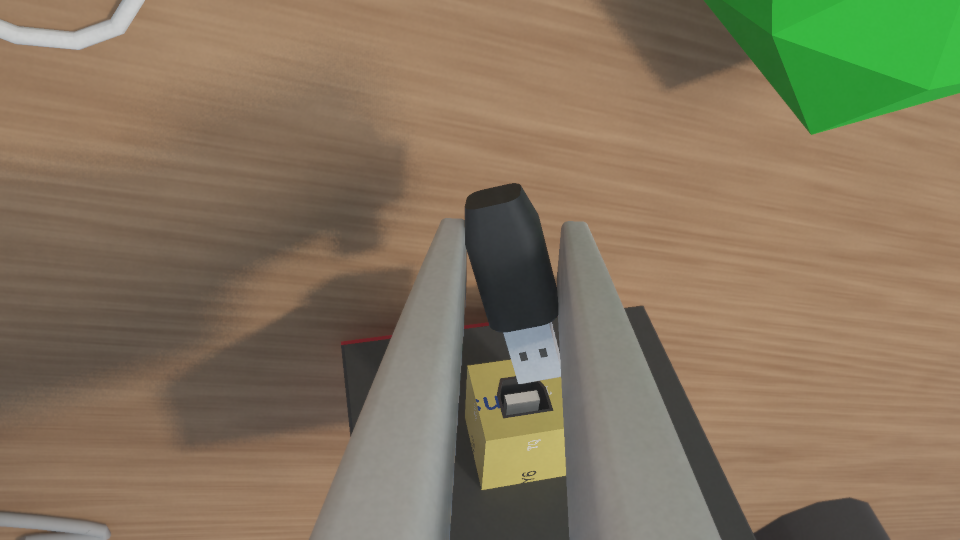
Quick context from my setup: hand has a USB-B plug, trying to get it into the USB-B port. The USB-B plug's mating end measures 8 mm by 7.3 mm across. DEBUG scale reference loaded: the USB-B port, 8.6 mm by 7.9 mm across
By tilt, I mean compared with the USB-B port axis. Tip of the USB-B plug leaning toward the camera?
Yes
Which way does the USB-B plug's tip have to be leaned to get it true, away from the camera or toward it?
Away
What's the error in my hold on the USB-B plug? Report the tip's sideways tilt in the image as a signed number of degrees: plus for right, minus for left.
20°
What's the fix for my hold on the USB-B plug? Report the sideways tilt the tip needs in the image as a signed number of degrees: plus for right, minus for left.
-20°
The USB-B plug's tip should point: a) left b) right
a
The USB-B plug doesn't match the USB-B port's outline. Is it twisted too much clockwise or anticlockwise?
clockwise
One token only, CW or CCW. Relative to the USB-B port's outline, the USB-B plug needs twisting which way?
CCW
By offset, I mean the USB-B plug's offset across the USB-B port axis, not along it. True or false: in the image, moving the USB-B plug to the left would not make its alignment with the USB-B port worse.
True
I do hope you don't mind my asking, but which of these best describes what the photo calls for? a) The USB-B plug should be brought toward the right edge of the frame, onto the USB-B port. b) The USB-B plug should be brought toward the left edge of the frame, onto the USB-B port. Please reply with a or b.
b
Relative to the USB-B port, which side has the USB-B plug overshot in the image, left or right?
Right
